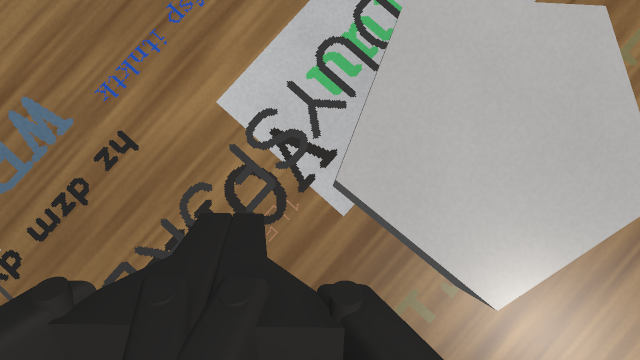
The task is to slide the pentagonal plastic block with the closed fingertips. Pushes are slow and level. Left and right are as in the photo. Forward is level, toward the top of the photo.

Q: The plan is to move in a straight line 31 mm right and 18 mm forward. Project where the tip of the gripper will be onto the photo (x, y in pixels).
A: (392, 166)

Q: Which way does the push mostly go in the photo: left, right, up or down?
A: right

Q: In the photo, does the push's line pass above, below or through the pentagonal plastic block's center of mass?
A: Above it

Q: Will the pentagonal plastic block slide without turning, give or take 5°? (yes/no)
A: no

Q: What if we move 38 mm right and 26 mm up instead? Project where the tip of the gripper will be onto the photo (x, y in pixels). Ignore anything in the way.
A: (474, 280)
